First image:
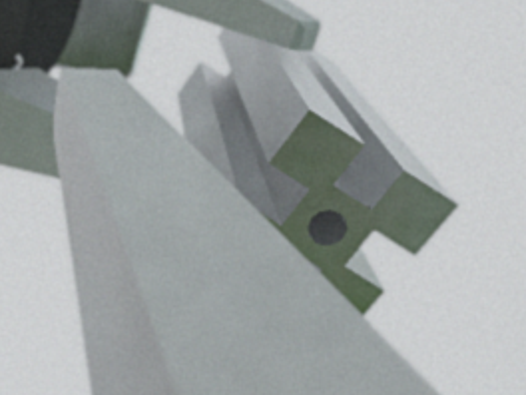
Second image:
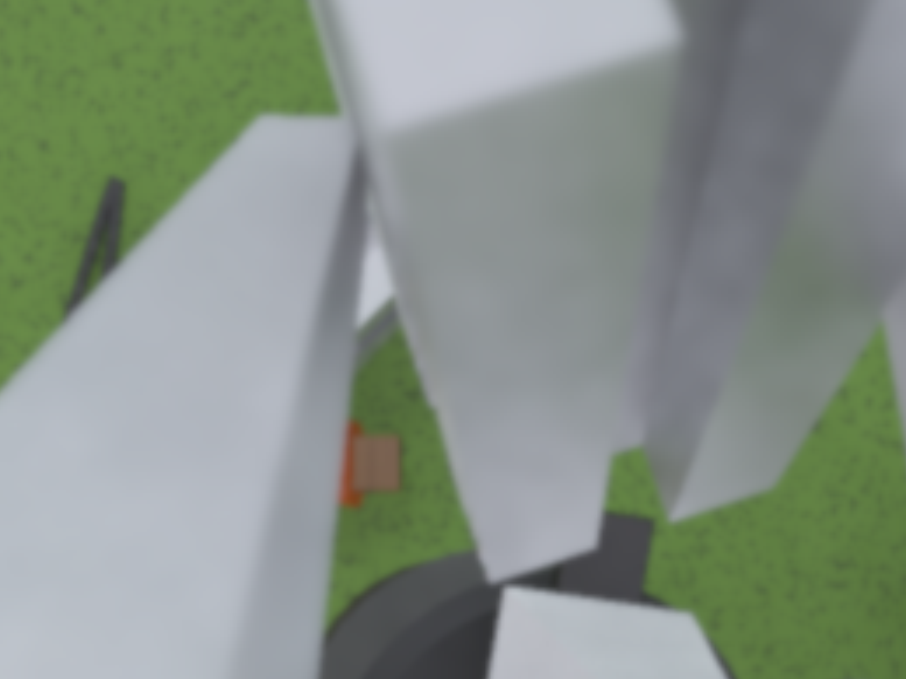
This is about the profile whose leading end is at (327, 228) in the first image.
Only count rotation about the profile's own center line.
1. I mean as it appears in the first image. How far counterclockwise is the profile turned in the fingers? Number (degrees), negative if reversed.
-19

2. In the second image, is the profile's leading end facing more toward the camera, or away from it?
Away
